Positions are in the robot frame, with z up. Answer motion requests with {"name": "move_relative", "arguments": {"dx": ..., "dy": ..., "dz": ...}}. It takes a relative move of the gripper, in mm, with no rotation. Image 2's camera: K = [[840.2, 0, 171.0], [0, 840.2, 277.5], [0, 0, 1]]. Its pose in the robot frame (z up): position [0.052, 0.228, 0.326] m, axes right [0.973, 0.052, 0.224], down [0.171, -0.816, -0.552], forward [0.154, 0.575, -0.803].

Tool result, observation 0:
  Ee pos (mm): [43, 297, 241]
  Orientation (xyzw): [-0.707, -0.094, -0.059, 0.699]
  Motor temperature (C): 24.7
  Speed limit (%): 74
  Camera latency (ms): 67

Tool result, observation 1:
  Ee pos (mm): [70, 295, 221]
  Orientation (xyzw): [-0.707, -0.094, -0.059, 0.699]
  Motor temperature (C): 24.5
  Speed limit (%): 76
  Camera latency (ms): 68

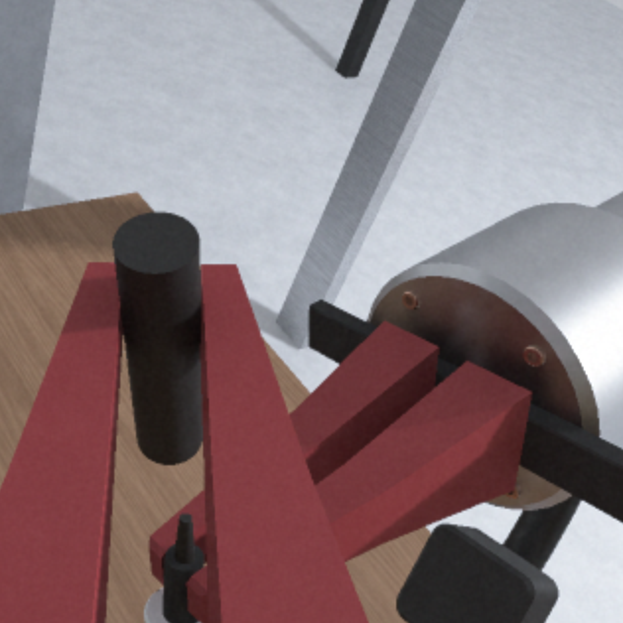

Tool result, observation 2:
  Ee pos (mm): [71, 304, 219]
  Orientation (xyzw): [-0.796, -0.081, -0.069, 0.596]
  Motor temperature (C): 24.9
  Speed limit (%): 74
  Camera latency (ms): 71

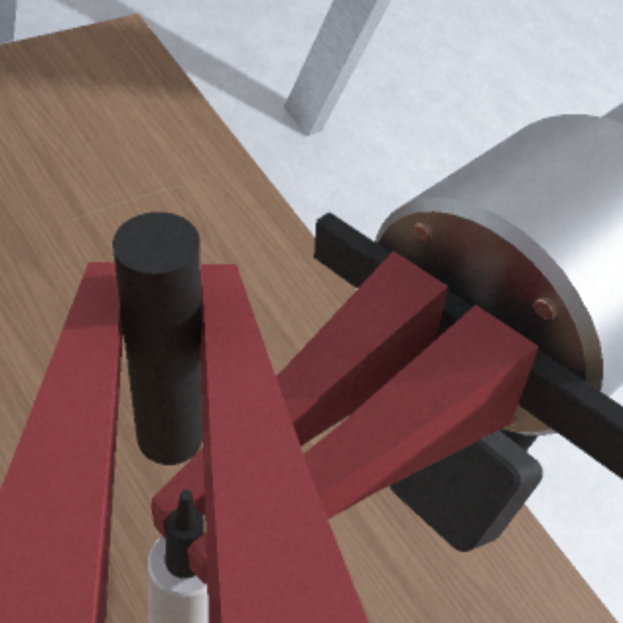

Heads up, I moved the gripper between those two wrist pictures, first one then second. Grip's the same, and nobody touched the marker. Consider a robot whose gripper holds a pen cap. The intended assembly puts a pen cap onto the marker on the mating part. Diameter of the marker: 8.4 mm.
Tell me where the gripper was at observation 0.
[43, 297, 241]
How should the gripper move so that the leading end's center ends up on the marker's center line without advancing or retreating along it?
{"name": "move_relative", "arguments": {"dx": 3, "dy": 1, "dz": 0}}
